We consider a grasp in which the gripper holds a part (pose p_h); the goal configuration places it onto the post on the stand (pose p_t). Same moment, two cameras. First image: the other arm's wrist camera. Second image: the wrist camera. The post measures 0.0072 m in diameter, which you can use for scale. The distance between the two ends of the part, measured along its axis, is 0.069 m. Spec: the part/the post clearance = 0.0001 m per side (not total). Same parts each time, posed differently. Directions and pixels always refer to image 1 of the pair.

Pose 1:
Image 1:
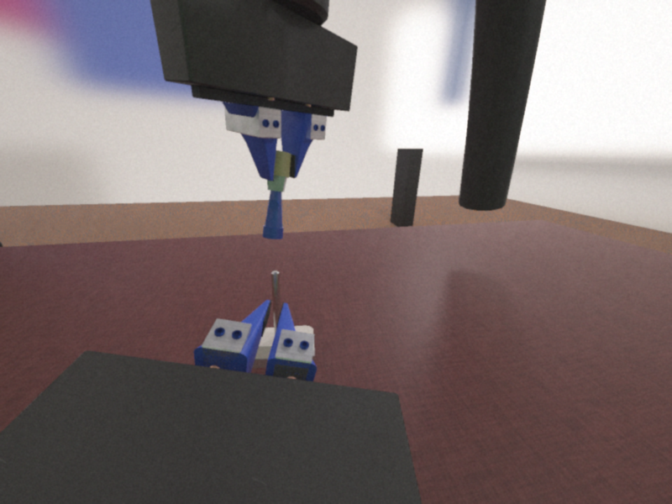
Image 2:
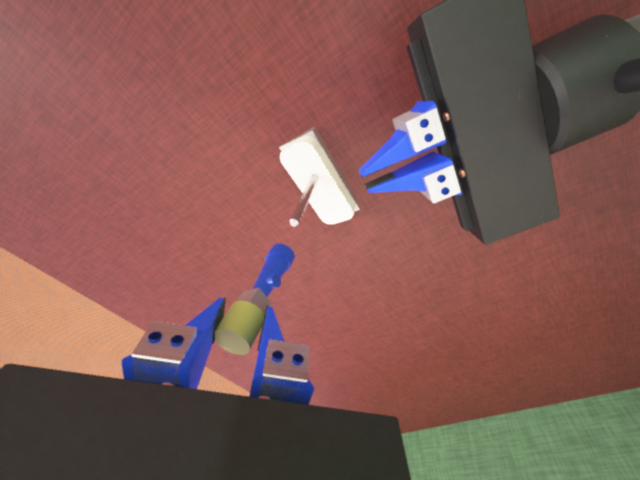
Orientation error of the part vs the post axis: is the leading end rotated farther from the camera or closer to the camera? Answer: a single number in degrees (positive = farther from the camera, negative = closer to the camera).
4
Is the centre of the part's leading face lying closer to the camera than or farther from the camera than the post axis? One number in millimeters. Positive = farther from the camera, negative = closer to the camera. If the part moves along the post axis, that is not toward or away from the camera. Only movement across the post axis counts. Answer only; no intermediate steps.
-3.0

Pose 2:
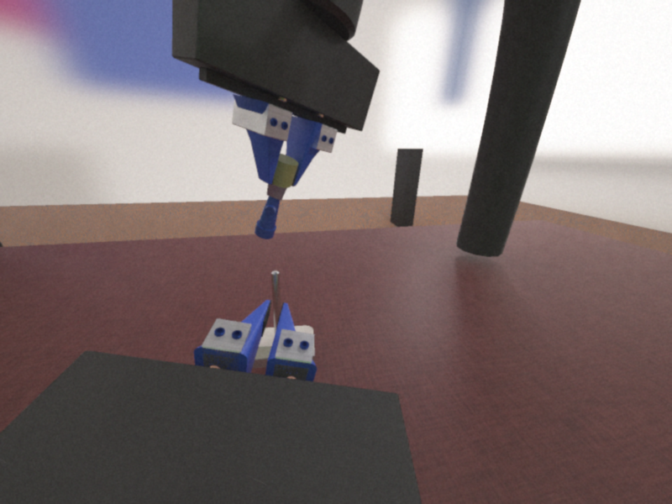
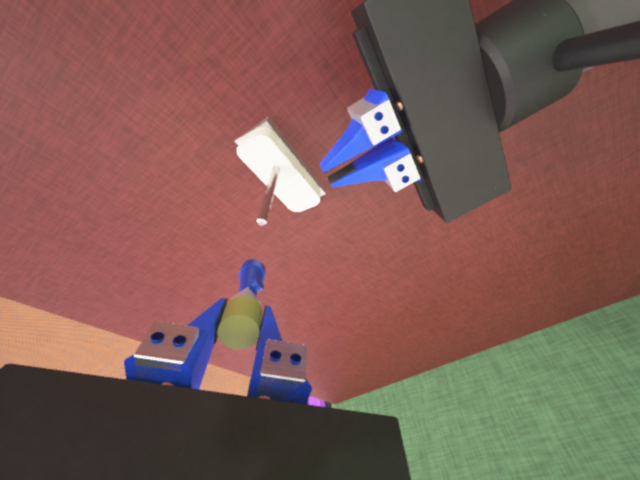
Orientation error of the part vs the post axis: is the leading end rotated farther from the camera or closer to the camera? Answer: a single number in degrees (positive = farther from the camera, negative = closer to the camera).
31
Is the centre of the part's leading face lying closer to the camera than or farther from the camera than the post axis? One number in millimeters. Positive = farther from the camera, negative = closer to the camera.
7.0

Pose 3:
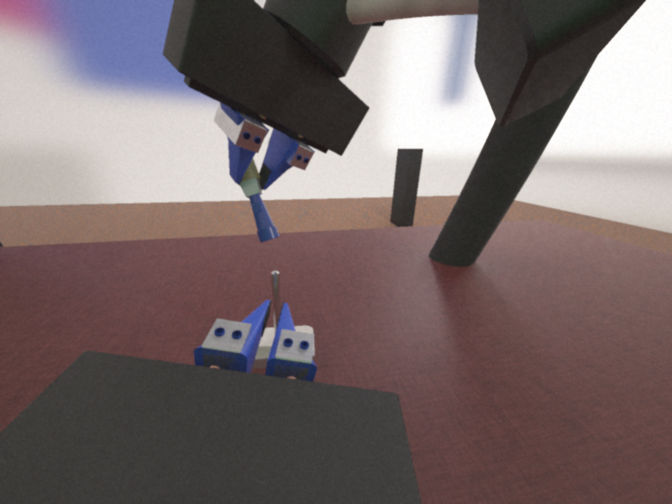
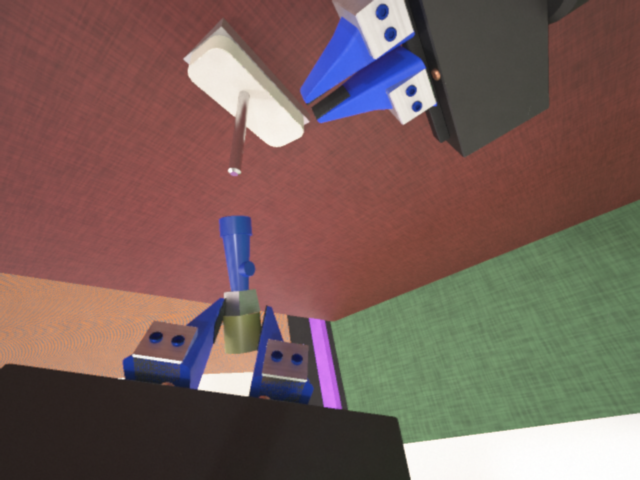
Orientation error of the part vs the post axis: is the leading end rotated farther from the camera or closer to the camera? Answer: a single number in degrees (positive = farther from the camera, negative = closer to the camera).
-7
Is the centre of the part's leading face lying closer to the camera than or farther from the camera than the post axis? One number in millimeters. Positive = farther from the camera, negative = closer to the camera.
-2.5

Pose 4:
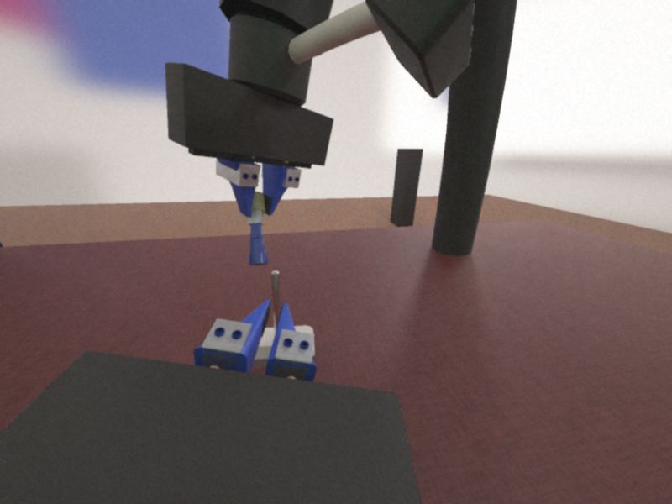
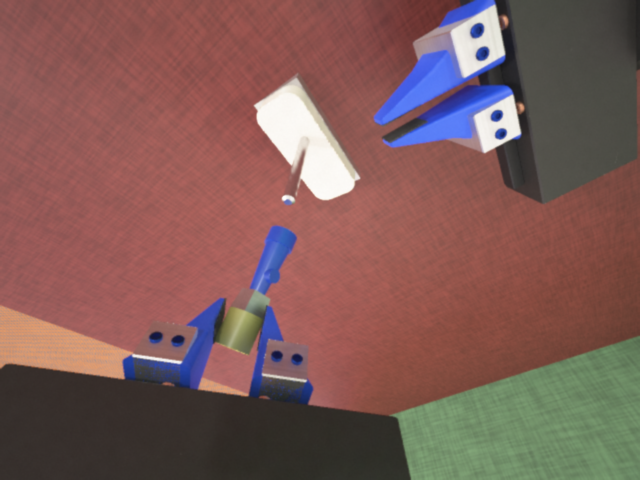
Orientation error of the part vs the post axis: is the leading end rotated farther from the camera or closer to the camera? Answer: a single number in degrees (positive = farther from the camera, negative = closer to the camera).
-19
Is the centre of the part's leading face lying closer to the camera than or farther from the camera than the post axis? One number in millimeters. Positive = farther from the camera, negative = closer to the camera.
17.5

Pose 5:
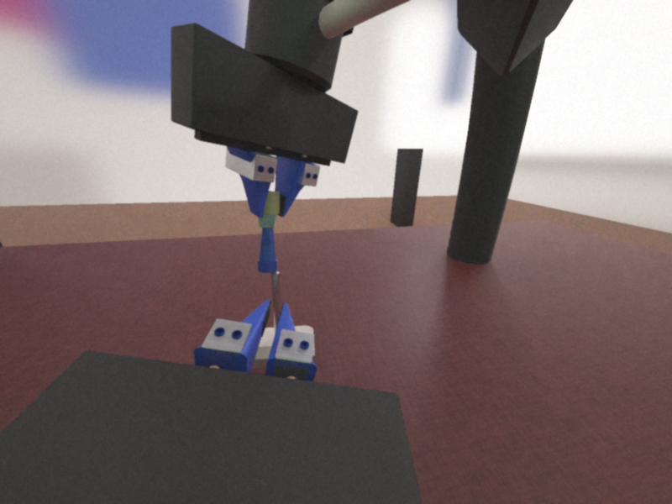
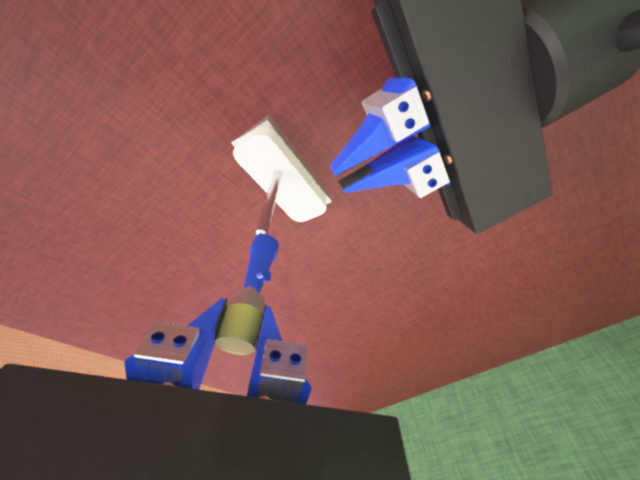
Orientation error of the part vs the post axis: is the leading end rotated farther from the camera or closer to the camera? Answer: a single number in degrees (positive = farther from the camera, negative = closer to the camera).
2
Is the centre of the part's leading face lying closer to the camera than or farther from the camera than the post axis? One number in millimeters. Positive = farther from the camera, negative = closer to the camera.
2.5

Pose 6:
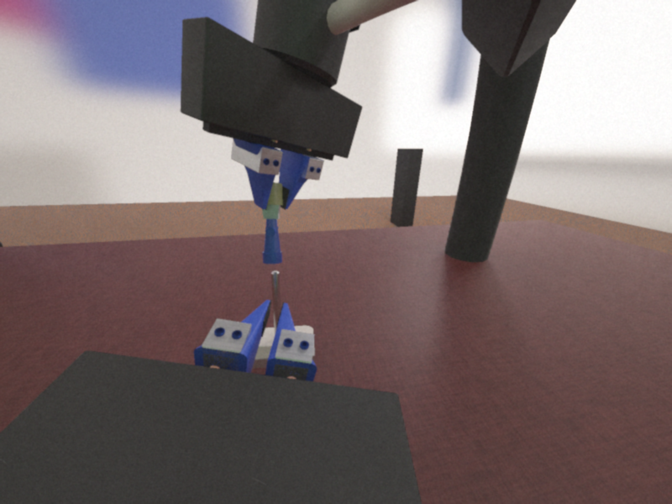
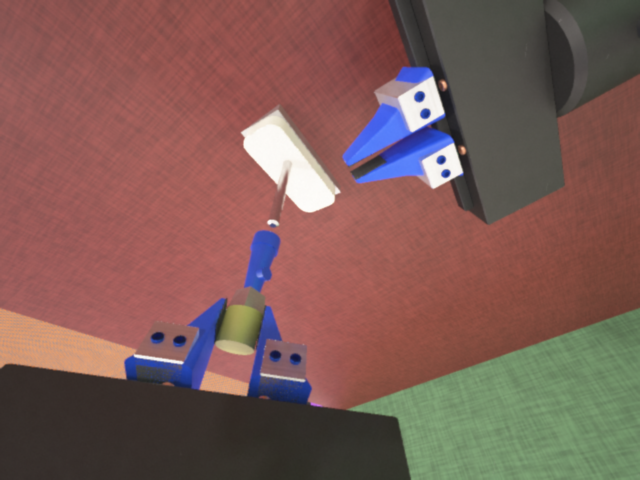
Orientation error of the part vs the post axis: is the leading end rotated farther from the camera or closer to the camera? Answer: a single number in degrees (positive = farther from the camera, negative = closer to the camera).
-1
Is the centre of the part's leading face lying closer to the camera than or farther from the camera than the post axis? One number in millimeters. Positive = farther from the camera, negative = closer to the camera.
4.8
